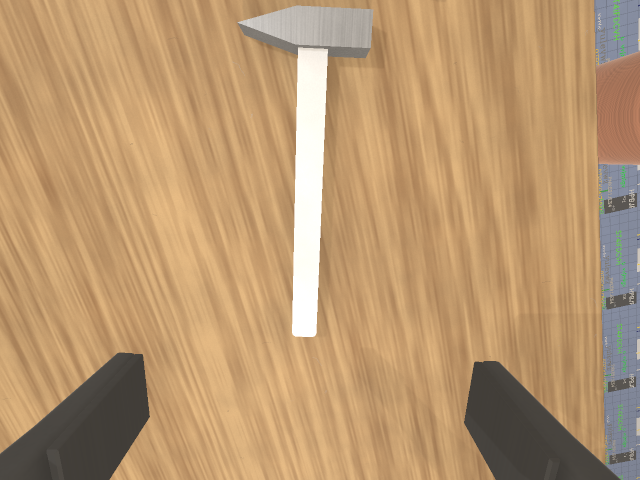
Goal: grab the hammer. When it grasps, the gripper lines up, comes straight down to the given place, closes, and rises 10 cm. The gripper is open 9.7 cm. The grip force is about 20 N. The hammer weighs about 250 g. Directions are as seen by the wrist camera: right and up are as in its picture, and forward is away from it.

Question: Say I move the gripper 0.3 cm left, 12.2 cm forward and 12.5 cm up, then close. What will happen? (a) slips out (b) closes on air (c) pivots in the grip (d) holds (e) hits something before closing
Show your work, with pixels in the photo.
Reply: Open fingertips: (239, 118) and (382, 124)
Their height above the table: 0.8 cm
Way in: clear.
The fingers overlap it by 0.7 cm from their tips.
Width at the pads: 1.8 cm
Once gripped, the pads press on it head-on.
Weight: about 250 g
Center of mass: (316, 60), 3.8 cm horizontally from the middle of where it's gripped
The pads can hold that.
Answer: d

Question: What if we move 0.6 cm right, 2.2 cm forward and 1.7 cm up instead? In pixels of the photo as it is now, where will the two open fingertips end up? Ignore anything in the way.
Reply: (197, 311) and (458, 318)

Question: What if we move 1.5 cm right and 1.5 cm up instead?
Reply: (198, 335) and (518, 343)
